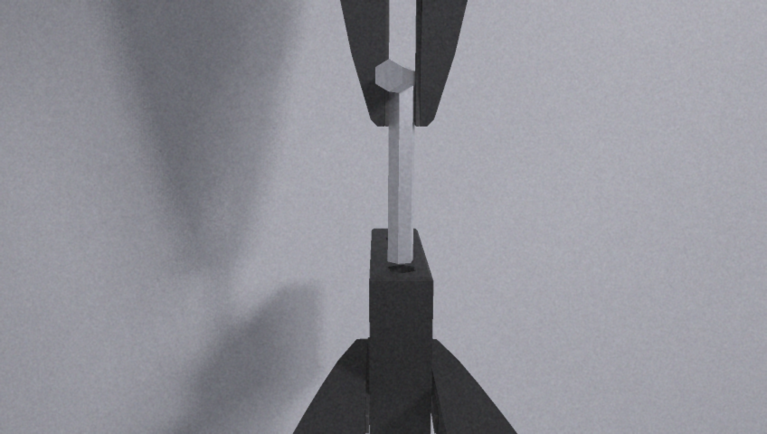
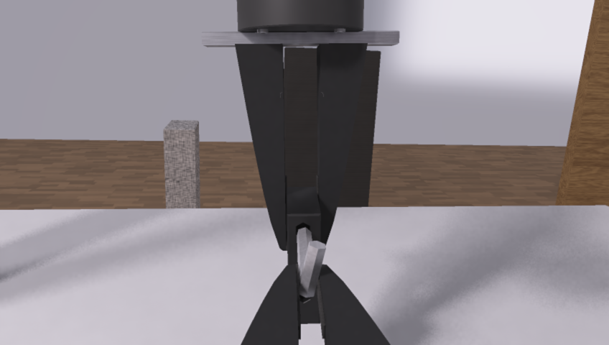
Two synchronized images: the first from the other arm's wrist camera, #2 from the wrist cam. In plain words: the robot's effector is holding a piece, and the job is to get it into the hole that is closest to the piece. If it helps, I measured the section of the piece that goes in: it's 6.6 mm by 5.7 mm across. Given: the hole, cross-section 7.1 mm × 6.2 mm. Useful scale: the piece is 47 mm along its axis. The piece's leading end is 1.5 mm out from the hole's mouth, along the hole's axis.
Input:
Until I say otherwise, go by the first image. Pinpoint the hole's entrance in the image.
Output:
(401, 268)
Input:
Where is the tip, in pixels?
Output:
(400, 261)
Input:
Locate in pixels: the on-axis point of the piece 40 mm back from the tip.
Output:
(402, 96)
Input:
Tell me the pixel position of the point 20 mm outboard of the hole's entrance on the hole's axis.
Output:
(402, 187)
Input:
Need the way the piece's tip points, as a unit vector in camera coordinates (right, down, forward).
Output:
[0.00, 0.98, 0.19]
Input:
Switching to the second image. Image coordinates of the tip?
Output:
(303, 233)
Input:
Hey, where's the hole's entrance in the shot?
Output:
(303, 230)
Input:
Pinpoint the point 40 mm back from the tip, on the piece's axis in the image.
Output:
(307, 278)
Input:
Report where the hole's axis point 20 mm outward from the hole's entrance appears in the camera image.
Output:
(304, 249)
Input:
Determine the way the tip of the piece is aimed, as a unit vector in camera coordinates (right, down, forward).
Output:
[-0.02, -0.28, 0.96]
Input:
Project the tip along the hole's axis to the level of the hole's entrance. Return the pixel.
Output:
(303, 232)
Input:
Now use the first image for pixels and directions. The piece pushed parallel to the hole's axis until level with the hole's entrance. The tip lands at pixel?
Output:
(400, 267)
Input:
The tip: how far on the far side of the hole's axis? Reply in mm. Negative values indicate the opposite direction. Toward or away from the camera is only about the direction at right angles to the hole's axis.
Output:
1.0
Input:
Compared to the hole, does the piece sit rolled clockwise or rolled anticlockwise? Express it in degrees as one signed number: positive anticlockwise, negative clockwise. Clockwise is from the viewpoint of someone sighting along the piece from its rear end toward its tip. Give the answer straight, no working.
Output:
-13
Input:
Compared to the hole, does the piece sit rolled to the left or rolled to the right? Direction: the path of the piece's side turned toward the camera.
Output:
left
